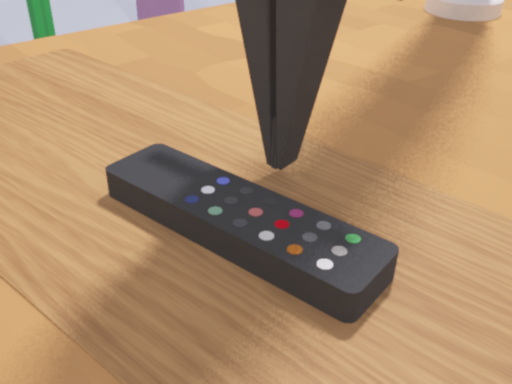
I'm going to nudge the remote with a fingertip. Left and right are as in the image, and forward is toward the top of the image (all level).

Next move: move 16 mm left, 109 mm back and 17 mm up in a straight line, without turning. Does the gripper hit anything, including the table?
Yes.
